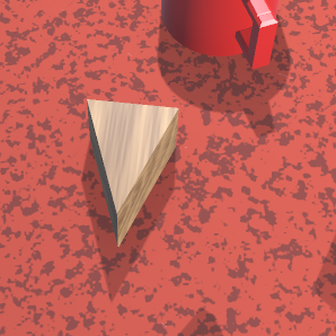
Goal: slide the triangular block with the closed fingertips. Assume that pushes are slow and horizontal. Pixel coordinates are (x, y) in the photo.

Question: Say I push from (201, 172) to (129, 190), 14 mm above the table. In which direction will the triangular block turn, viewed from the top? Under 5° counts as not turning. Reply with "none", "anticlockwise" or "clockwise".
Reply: clockwise
